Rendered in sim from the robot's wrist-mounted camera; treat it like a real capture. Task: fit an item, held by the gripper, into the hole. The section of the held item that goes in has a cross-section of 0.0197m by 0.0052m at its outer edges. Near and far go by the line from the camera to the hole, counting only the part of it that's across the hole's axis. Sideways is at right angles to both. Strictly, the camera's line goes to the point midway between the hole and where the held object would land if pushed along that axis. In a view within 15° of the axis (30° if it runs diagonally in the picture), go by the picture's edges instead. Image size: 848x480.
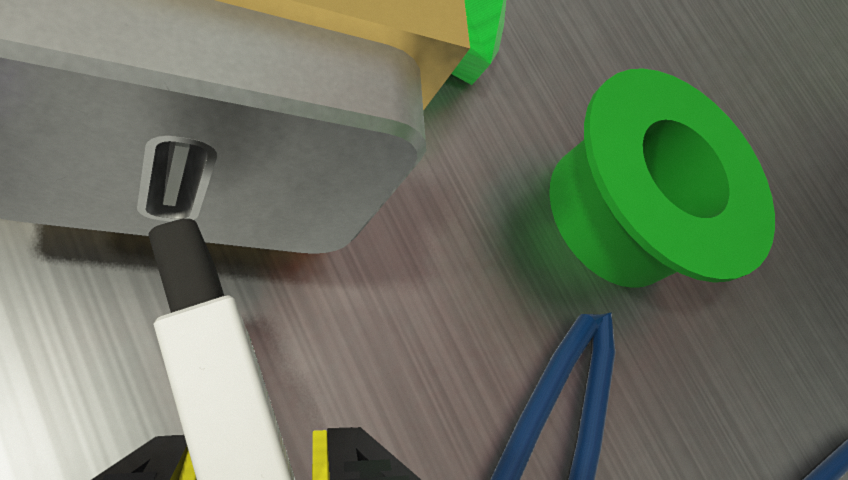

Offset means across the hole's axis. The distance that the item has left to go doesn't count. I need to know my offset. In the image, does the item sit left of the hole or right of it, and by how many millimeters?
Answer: Right of it, 1.9 mm
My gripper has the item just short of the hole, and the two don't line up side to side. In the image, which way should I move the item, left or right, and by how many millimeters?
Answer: Left, 1.9 mm
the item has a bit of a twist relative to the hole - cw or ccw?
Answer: ccw
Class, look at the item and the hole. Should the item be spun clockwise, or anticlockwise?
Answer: clockwise
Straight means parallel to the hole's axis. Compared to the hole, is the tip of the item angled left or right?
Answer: Left.
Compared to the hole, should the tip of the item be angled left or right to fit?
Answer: Right.
